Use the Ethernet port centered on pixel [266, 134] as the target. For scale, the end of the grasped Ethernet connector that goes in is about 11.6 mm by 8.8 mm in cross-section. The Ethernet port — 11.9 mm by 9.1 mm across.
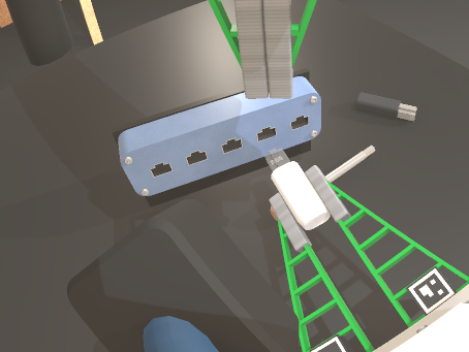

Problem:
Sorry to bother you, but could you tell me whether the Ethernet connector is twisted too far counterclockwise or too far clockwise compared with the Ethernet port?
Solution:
Counterclockwise
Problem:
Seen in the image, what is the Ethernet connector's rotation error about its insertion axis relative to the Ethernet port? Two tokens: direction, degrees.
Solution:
anticlockwise 8
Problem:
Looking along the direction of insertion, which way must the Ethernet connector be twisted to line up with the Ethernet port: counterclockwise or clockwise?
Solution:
clockwise
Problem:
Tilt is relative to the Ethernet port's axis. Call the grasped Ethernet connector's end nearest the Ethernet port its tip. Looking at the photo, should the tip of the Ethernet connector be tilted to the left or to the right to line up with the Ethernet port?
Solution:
To the right.
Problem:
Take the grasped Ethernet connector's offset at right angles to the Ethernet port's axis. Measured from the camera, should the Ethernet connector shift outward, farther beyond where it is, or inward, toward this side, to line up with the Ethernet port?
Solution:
Inward
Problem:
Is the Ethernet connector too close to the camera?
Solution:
No.
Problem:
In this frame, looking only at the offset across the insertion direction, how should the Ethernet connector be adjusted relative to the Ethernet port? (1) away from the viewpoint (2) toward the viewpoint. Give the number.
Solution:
2
